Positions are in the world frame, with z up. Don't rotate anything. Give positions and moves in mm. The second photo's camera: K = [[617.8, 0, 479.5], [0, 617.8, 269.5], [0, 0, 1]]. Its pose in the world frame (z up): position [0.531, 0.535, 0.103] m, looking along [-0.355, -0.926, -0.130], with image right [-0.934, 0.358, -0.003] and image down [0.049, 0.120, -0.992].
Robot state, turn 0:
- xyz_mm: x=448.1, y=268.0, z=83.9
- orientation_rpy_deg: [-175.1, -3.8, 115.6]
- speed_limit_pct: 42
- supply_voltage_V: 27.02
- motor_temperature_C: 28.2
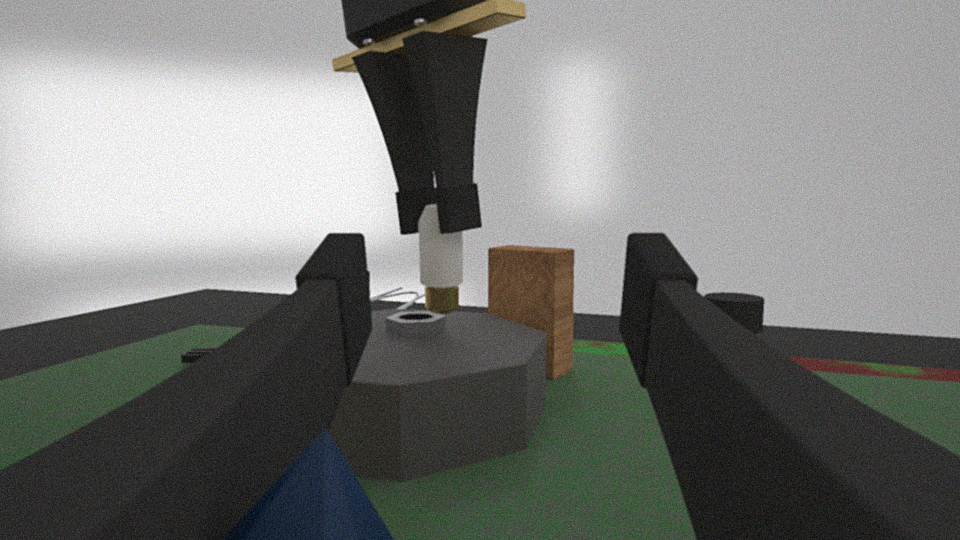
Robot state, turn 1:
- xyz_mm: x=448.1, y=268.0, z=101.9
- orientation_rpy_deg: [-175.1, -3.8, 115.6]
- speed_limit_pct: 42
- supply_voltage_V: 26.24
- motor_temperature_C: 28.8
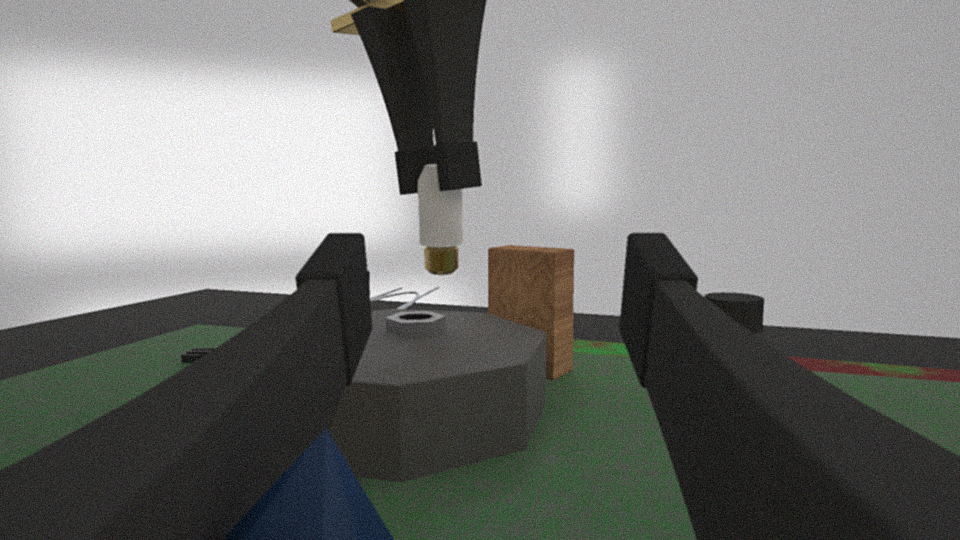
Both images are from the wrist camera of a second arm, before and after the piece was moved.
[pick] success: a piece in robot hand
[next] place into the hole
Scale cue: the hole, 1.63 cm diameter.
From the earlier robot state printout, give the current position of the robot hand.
x=448.1, y=268.0, z=101.9

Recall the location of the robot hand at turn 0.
x=448.1, y=268.0, z=83.9
